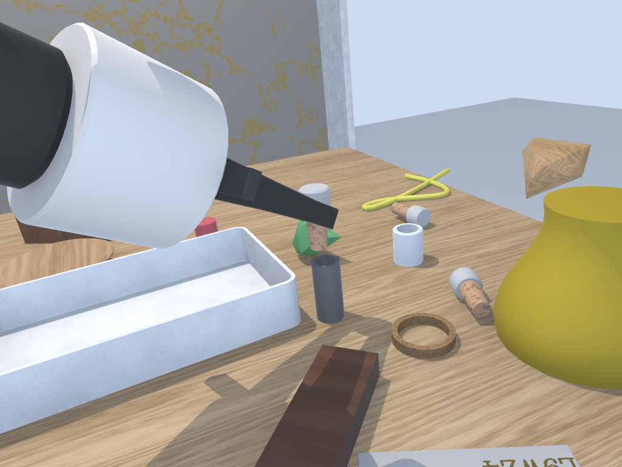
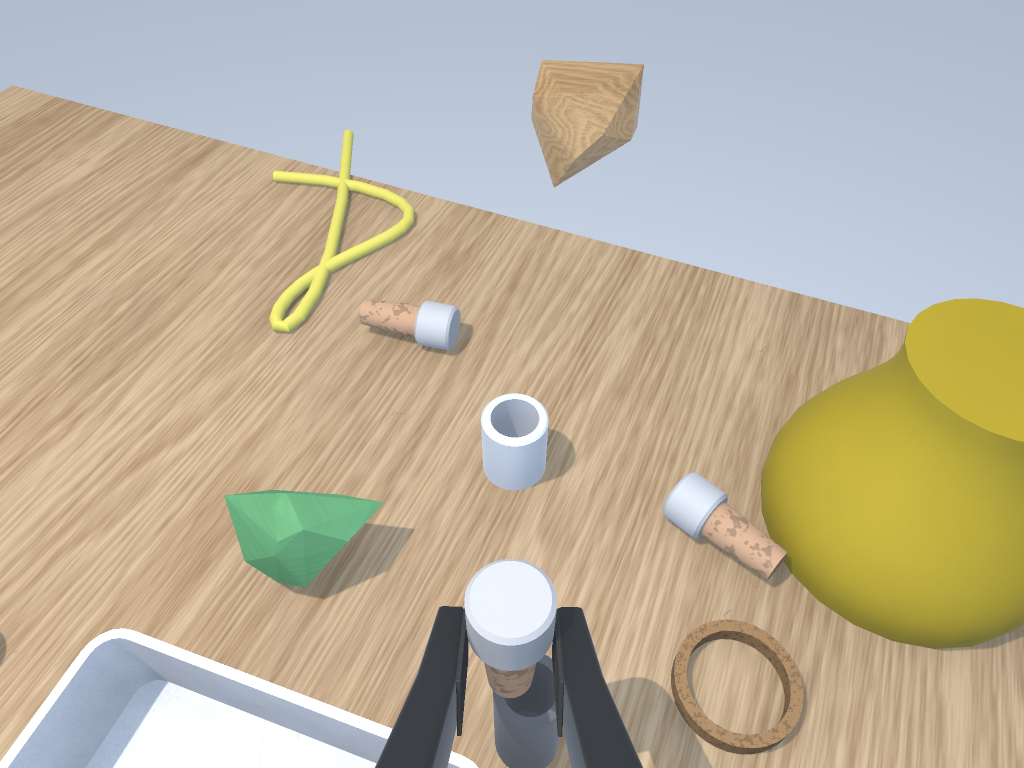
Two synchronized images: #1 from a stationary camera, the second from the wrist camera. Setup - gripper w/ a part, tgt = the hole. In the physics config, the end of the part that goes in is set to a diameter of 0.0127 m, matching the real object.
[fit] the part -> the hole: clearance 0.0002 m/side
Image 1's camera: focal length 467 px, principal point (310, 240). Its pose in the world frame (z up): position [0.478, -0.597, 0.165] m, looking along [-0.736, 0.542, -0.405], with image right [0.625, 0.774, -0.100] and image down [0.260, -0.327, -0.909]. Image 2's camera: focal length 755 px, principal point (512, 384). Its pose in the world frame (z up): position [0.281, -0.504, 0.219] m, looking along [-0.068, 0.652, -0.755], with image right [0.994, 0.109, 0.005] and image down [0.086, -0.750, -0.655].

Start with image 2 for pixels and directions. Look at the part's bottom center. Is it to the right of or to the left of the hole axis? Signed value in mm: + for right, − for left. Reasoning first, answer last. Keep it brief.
Bottom at (510, 674), hole at (530, 688)
Gap along the axis ≈ 7.3 mm
Pushed straight in, it lands at (510, 686)
Its miss has a component of 20.1 px left
Scale that way ≈ 4.28 px/mm
Offset = 20.1 / 4.28 = 4.7 mm
Answer: -4.7
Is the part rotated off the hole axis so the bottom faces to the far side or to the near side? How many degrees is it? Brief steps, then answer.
If it were straight, the part would be seen about 20° from end-on
It's seen about 21° from end-on
Its back end leans 21 - 20 = 1° to the far side, so its bottom points to the near side
Answer: 1° to the near side
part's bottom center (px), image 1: (319, 247)
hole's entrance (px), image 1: (325, 260)
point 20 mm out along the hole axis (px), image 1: (322, 229)
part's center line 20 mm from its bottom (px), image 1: (316, 216)
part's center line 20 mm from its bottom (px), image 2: (510, 637)
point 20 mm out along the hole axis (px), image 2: (532, 655)
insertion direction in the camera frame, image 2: [0.00, 0.66, 0.76]
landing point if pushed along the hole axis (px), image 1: (320, 258)
